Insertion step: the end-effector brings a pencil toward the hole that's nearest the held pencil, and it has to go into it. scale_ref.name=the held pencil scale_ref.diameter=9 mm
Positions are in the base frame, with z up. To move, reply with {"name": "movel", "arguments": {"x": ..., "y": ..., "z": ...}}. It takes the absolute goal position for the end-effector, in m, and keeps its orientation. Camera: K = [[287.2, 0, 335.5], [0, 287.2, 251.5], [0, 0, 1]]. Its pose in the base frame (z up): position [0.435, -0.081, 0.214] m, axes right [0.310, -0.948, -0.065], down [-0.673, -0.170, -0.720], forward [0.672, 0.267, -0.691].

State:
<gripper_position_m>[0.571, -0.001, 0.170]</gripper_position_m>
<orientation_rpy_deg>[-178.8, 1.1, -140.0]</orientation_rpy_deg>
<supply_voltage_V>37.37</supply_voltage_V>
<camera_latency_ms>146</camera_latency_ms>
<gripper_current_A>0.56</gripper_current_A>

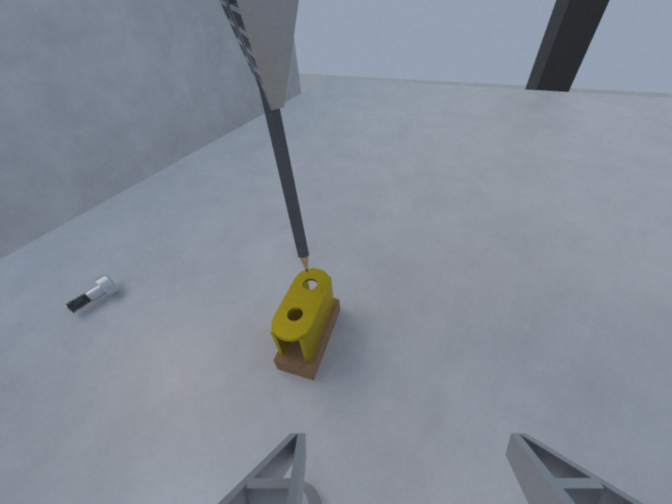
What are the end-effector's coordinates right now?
[0.571, -0.001, 0.170]
